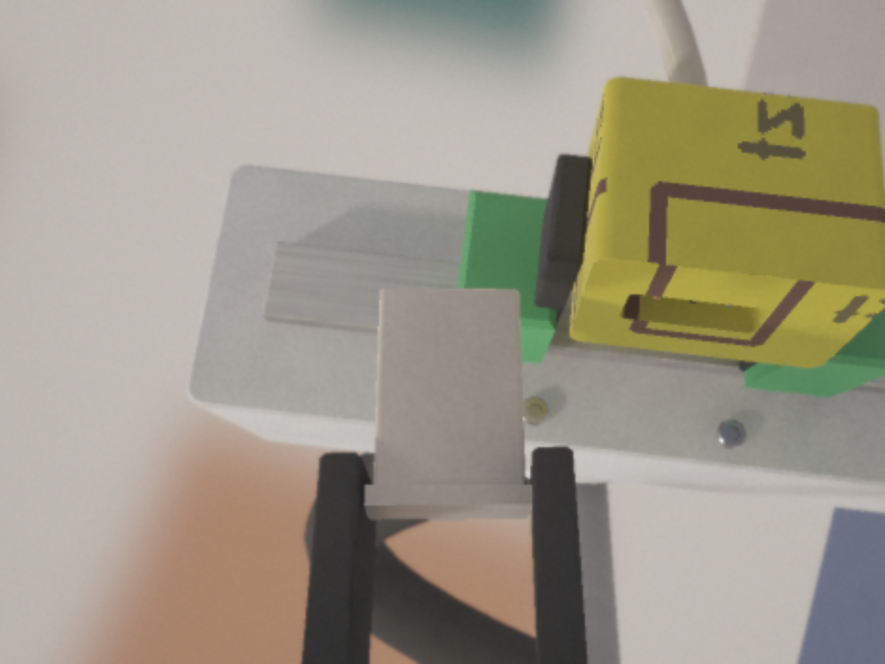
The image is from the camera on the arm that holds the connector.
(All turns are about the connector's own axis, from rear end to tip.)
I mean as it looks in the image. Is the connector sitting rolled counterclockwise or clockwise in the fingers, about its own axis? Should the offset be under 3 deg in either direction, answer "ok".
Clockwise

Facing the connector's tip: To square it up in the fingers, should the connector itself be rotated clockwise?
Yes
